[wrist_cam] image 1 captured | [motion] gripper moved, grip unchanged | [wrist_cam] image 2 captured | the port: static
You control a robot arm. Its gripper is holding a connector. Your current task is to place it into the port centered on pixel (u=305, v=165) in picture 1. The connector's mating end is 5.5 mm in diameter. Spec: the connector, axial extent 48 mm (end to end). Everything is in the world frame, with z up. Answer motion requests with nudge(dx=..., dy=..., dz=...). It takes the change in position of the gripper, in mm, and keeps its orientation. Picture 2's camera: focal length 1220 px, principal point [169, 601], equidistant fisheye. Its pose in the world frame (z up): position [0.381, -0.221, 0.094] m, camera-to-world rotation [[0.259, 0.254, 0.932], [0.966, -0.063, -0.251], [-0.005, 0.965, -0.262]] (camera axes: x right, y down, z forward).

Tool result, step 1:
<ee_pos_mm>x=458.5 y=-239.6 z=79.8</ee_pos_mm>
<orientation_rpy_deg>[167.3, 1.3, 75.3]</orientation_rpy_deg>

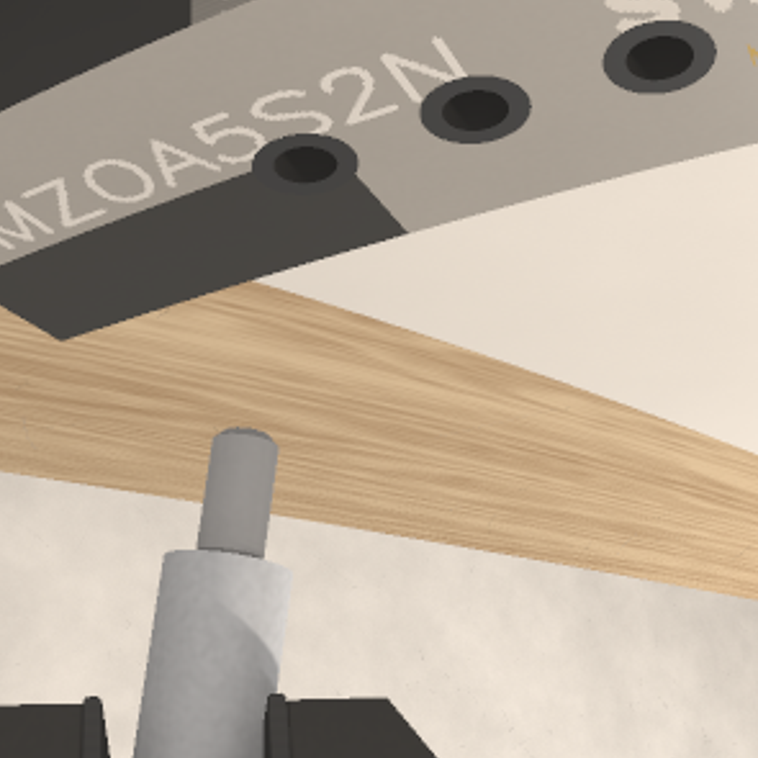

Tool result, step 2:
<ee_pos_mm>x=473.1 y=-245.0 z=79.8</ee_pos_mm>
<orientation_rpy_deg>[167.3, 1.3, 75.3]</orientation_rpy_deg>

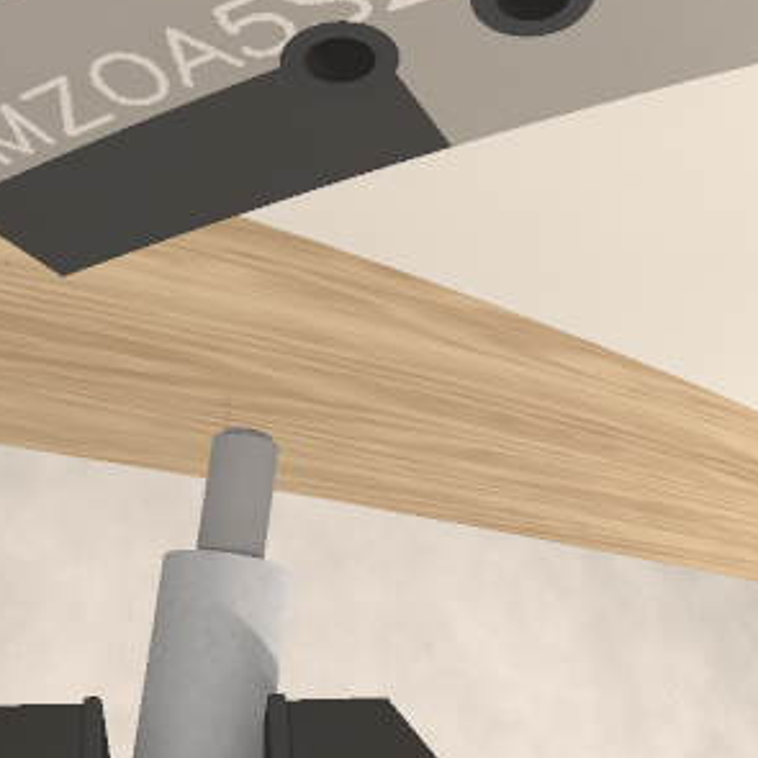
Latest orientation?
[167.3, 1.3, 75.3]
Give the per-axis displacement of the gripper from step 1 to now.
x=14.6 y=-5.4 z=0.0
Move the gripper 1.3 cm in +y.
nudge(dx=0.0, dy=13.0, dz=0.0)
